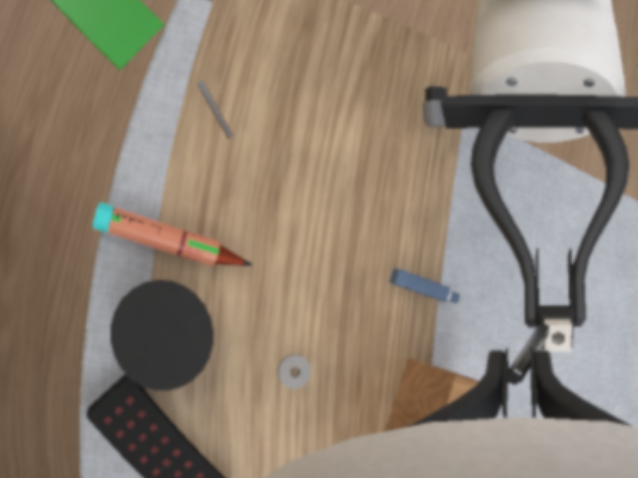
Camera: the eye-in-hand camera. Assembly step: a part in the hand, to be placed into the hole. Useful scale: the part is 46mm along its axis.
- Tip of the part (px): (543, 329)
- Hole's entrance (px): (558, 338)
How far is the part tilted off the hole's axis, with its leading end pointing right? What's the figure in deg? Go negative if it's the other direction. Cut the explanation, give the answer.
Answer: 13
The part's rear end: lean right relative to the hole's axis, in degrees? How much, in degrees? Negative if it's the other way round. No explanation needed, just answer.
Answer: -13
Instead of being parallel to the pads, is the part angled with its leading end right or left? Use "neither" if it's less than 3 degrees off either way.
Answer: Right
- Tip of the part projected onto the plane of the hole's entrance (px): (543, 327)
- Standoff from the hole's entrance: 1.9 mm
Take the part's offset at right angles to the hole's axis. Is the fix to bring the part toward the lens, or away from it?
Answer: Away from the lens, 5.2 mm.
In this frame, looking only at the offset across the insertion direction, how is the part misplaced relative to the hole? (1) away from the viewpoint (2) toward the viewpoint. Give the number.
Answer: 2
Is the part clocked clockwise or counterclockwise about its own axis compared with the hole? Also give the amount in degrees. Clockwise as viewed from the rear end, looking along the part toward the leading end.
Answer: Unclear from this view: probably between 8 degrees clockwise and 23 degrees counterclockwise. I'd look again from closer, or from another side.
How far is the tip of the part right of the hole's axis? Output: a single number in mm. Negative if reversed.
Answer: -4.4
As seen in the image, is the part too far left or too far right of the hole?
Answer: Too far left
